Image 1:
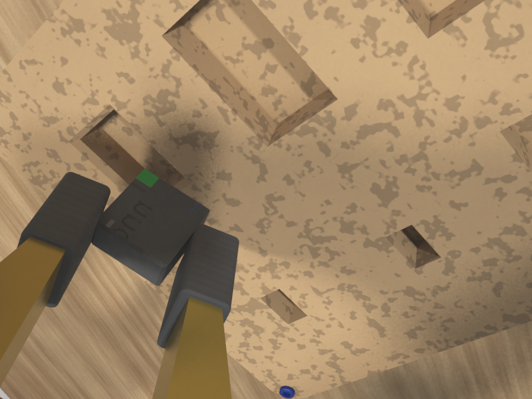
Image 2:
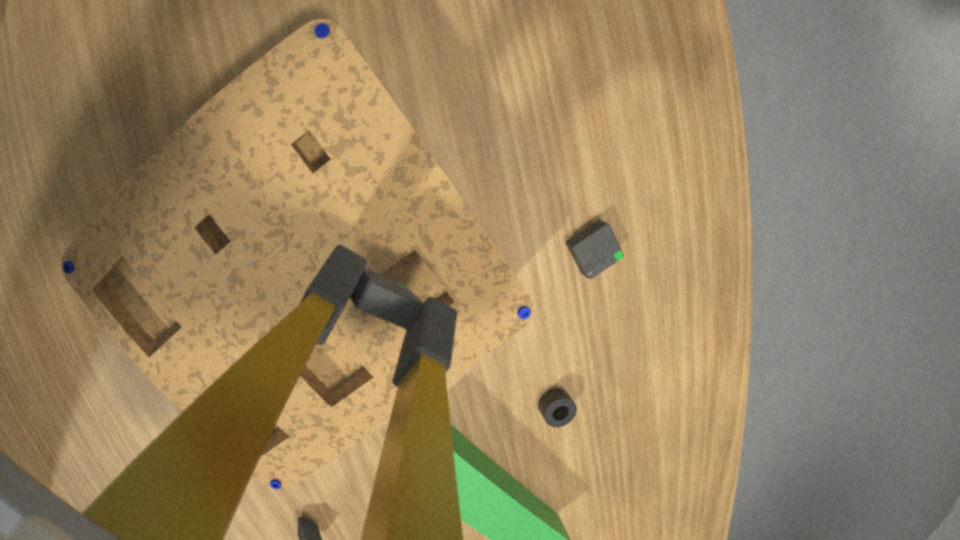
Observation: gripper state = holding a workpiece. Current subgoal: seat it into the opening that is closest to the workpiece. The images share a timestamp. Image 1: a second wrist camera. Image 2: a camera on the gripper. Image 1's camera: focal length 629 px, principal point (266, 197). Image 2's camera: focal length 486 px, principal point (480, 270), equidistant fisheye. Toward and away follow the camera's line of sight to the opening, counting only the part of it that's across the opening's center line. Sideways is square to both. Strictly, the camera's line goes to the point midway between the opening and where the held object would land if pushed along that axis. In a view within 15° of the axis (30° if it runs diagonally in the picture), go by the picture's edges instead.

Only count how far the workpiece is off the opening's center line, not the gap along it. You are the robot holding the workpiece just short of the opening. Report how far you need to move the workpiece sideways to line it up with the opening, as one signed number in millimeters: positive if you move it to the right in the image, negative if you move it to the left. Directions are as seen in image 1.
-14.4 mm
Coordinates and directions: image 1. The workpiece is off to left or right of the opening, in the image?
Right
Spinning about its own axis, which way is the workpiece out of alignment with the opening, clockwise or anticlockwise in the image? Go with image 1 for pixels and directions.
It's out anticlockwise.
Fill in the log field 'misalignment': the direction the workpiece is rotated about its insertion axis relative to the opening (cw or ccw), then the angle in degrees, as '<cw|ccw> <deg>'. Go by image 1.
ccw 24
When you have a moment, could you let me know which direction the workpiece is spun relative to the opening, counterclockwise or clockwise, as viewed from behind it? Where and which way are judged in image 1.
Counterclockwise
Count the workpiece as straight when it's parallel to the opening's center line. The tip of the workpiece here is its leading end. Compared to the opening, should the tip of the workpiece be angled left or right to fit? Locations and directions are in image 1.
Left.
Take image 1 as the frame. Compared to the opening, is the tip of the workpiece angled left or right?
Right.
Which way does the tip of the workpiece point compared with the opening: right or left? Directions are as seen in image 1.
Right
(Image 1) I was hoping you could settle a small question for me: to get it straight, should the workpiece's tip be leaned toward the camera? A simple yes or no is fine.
No
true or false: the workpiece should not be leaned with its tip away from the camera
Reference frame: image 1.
false
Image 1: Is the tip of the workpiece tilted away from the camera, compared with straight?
No
